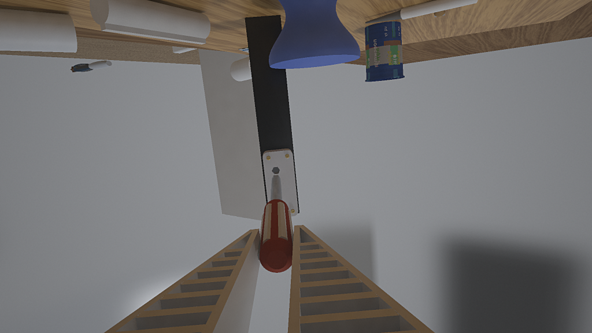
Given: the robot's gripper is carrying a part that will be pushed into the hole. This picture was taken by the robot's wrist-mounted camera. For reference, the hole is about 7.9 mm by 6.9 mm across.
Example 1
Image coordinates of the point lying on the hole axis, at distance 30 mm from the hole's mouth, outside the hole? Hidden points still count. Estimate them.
[276, 177]

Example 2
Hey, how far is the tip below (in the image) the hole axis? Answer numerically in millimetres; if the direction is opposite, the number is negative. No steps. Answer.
-3.1

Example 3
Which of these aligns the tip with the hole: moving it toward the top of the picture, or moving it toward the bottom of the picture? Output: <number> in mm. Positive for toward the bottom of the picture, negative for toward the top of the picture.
3.1

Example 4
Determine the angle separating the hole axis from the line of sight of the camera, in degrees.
11 deg

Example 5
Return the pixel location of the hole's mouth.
[275, 170]

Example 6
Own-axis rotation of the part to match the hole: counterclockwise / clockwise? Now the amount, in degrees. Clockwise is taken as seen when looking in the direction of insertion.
Hard to tell from this view: somewhere between 23 deg clockwise and 9 deg counterclockwise. A closer look or another angle would help.

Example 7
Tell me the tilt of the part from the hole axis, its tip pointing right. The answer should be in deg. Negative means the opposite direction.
1

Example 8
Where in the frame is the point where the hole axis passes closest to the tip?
[277, 182]

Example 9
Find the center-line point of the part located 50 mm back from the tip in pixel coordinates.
[276, 195]

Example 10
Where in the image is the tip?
[276, 178]

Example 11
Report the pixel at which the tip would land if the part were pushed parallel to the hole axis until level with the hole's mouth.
[274, 167]

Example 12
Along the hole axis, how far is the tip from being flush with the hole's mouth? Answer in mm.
Hard to tell when looking along the axis: about 39 to 71 mm. A look from the side would settle it.

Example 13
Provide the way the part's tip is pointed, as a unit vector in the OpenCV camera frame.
[-0.07, -0.18, 0.98]

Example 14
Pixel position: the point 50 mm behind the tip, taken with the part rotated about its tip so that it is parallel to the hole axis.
[278, 195]
